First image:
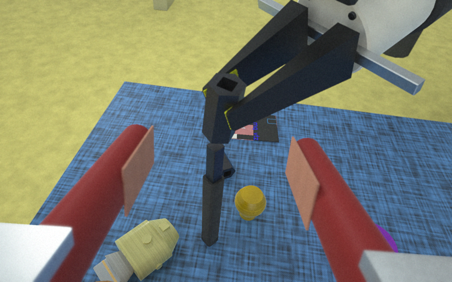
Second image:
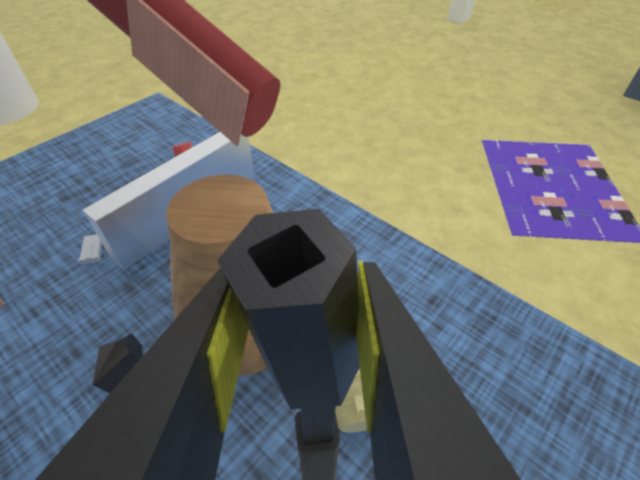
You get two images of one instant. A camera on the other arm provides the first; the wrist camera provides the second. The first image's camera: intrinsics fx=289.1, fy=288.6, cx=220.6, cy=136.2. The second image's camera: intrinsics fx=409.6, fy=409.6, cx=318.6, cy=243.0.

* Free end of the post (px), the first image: [215, 145]
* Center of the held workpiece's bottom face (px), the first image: [218, 132]
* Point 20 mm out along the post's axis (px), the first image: [217, 124]
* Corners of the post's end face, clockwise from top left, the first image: [206, 144], [216, 138], [225, 146], [215, 152]
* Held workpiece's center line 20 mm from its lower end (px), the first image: [222, 111]
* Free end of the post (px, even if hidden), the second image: [316, 382]
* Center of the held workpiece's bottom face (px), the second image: [314, 366]
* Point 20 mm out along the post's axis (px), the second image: [316, 345]
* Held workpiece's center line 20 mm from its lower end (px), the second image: [303, 324]
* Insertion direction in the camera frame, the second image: [0.00, 0.67, 0.74]
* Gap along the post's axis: 12.3 mm
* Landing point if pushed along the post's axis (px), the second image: [315, 387]
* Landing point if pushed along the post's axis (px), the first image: [217, 145]

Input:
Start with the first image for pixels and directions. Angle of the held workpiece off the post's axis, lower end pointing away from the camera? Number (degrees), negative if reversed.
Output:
4

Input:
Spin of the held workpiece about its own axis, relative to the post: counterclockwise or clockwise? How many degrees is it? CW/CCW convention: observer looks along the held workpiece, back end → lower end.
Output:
24° counterclockwise

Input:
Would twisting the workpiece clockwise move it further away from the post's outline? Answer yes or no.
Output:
No

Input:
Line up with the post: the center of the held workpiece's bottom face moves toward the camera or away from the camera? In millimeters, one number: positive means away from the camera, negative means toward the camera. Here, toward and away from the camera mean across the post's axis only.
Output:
-0.5

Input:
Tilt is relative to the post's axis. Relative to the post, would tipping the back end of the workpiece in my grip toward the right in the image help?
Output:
No

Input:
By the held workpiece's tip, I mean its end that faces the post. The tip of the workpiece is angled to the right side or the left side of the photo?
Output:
It is angled to the left side.

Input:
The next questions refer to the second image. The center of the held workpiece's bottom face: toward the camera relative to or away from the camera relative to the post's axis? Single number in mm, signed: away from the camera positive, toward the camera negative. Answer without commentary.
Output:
-1.4

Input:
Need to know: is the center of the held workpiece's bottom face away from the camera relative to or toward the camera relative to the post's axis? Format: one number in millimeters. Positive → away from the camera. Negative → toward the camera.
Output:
-1.4
